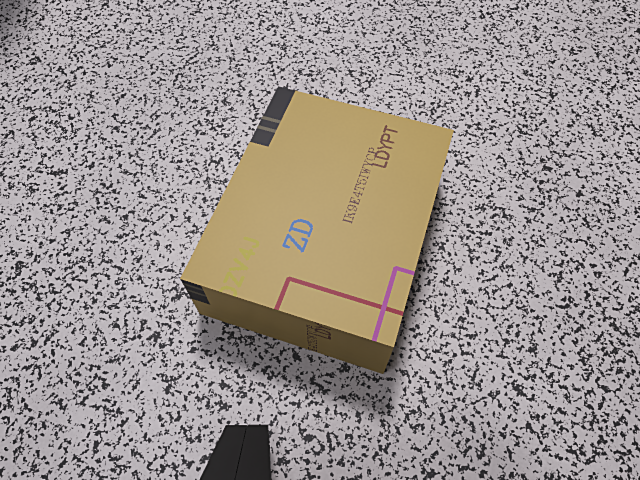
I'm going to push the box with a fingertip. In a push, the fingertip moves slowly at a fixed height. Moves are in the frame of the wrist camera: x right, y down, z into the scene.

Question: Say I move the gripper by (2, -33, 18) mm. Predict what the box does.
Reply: It slides, and turns clockwise by about 5° (seen from above).

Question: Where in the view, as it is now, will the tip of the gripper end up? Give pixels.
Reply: (265, 294)

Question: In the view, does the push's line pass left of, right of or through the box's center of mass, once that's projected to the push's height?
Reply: Left of it
